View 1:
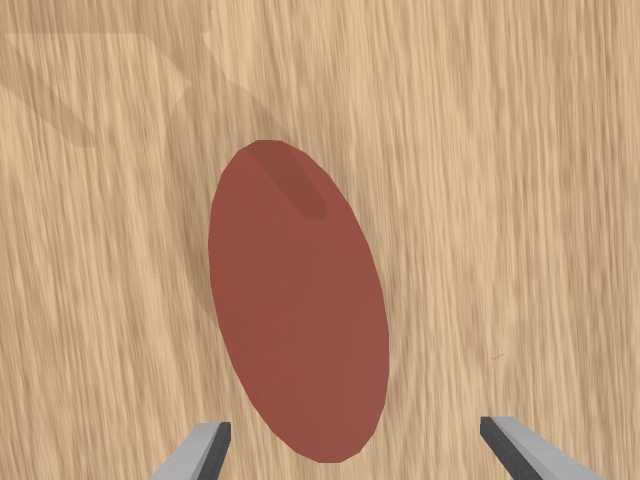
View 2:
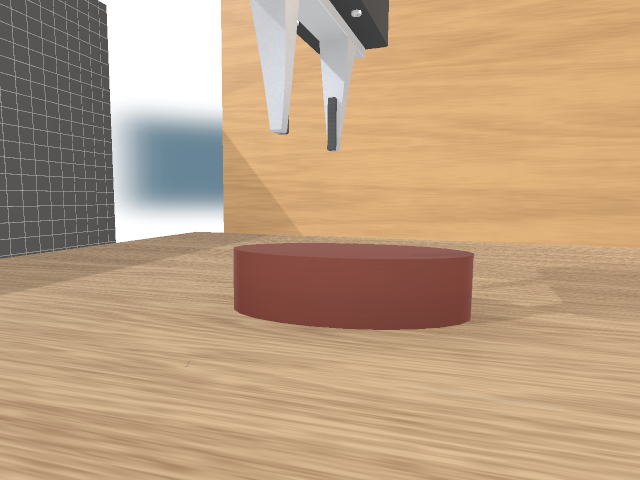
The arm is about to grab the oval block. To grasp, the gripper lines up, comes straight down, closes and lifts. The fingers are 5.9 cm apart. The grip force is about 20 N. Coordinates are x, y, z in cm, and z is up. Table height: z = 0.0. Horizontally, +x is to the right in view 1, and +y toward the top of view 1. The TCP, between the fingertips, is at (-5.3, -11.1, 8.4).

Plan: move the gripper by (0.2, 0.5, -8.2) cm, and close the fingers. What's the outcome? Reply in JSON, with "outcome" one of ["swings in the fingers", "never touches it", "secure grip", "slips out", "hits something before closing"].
{"outcome": "hits something before closing"}

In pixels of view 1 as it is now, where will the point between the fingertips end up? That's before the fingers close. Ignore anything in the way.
(340, 315)

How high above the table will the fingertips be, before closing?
0.2 cm

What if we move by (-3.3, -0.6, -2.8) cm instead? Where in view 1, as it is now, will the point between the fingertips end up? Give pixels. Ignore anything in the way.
(237, 397)

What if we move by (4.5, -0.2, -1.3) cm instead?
(513, 406)

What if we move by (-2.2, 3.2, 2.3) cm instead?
(247, 322)
